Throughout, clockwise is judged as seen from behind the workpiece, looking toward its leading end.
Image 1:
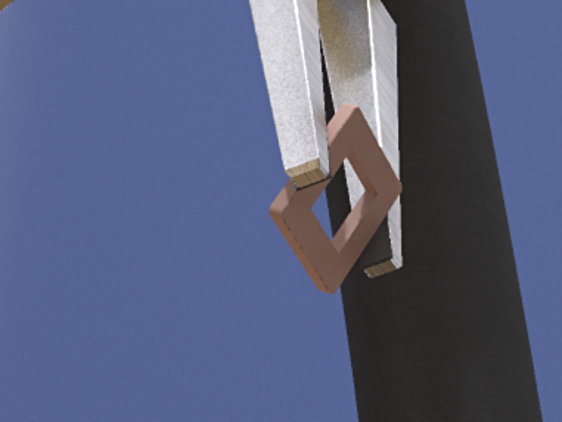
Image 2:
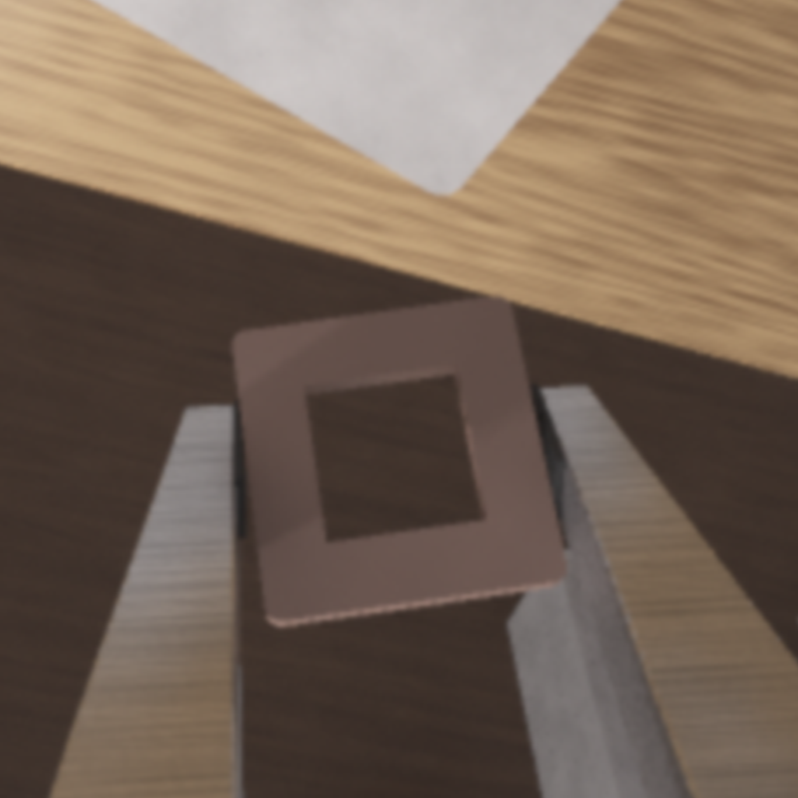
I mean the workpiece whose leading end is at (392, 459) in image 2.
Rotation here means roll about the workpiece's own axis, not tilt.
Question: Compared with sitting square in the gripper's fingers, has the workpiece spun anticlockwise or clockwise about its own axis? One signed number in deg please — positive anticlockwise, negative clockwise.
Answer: +4.6

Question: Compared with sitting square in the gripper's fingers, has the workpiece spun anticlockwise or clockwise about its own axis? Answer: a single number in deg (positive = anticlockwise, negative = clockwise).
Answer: +4.6
